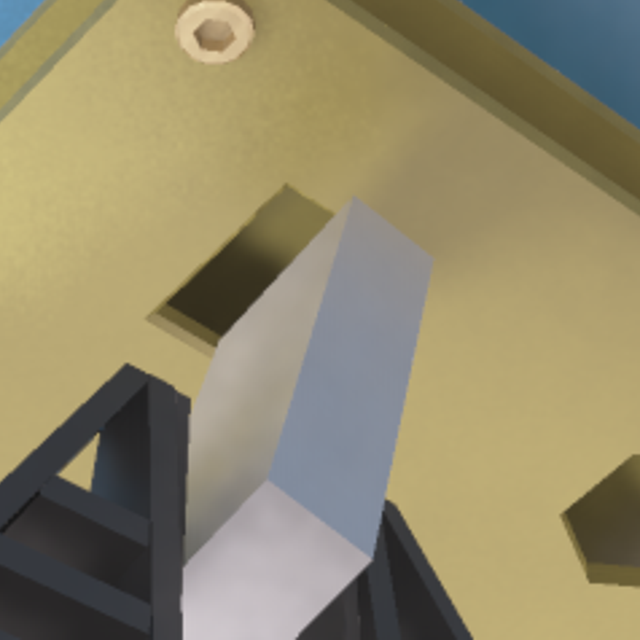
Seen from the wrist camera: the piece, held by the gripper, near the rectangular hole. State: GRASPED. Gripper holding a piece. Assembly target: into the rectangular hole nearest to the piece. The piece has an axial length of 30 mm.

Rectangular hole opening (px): [260, 280]
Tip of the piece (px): [325, 300]
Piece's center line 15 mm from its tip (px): [284, 435]
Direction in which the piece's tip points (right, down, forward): [0.05, -0.27, 0.96]
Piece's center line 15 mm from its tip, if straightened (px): [324, 488]
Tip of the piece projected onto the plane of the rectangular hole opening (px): [326, 212]
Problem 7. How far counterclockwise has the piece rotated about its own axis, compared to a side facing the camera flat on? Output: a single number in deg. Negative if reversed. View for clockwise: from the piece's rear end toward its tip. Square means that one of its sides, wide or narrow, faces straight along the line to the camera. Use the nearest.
-24
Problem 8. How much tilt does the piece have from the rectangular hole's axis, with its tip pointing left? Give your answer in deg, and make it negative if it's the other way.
-9
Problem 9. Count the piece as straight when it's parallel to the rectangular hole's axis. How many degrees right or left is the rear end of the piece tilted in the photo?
9° left.
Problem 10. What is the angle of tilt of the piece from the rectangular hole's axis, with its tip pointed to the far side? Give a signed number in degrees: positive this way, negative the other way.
13
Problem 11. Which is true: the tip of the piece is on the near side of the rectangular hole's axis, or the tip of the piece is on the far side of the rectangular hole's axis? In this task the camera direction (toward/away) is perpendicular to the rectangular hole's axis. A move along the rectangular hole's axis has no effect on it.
Near side
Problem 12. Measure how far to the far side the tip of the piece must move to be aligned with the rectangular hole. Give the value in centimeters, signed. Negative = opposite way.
0.57
